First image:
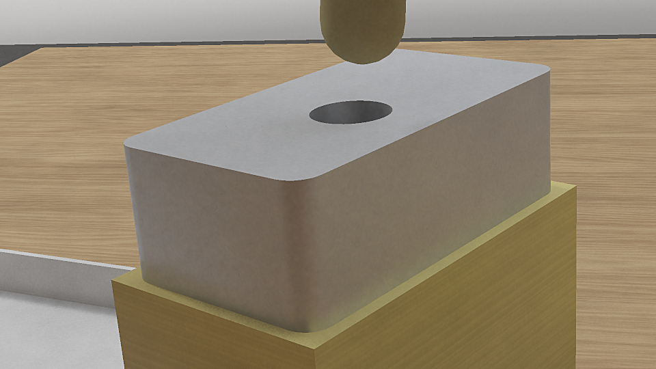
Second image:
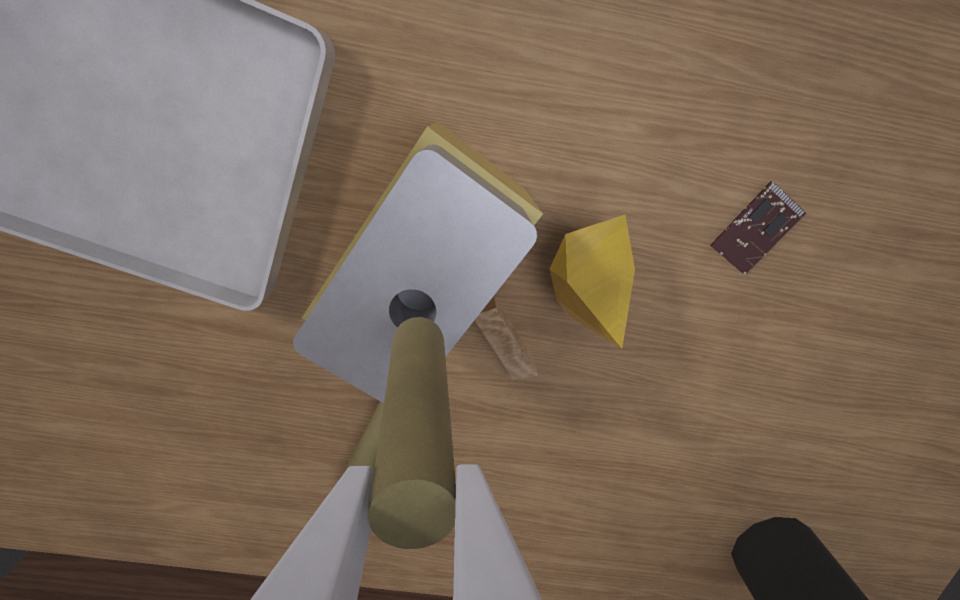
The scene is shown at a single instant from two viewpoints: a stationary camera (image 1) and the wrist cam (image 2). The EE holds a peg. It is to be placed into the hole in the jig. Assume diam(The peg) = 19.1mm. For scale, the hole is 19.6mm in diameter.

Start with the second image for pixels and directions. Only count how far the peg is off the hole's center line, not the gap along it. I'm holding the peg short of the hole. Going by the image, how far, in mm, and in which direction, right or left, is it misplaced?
4.3 mm, right
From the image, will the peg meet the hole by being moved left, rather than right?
Yes
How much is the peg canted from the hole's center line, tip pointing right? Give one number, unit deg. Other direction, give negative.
-4
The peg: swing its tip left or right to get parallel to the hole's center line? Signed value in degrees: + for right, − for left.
4
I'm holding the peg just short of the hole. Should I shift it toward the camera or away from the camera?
I should shift it toward the camera.
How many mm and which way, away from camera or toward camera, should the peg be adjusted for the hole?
2.5 mm toward the camera.
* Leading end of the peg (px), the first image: x=362, y=62
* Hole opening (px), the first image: x=350, y=111
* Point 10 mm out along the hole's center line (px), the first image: x=347, y=70
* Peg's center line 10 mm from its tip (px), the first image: x=362, y=18
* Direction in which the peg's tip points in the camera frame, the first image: [0.00, 0.94, 0.34]
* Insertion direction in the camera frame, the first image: [0.07, 0.94, 0.33]
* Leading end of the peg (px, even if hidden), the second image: x=418, y=332
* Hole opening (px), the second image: x=412, y=311
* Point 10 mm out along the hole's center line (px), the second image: x=410, y=321
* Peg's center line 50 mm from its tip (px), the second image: x=416, y=402
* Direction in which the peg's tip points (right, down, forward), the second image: [-0.10, -0.36, 0.93]
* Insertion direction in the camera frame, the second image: [-0.03, -0.36, 0.93]
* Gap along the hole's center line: 12.5 mm
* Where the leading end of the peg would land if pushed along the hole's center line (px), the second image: x=421, y=319
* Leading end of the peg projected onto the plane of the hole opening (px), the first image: x=365, y=115
